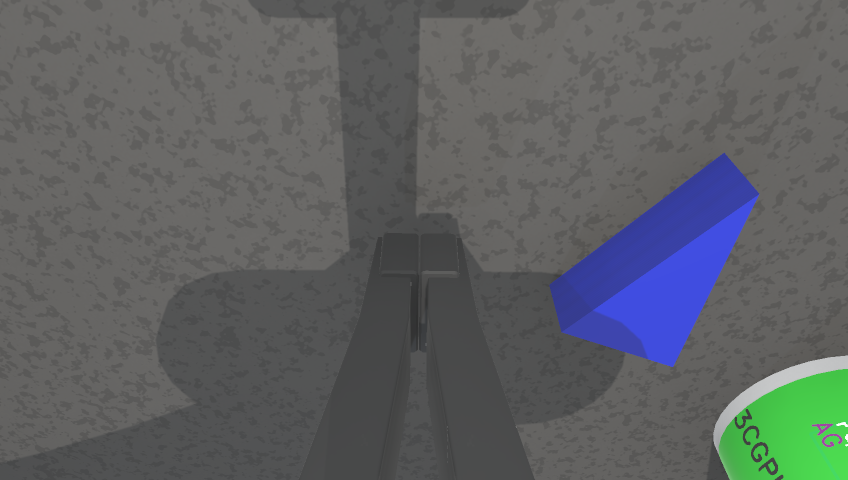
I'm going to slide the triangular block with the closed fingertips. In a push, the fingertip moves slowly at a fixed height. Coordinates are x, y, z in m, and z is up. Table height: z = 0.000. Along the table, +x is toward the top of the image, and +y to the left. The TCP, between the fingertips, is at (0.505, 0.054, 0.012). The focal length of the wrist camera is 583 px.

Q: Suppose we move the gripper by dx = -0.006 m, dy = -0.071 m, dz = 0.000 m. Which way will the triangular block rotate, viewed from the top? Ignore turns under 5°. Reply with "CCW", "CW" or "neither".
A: CCW

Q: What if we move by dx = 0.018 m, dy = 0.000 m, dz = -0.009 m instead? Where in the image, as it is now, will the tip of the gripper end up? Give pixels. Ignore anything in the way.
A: (419, 191)

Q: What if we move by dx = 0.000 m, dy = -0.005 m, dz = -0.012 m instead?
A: (438, 244)
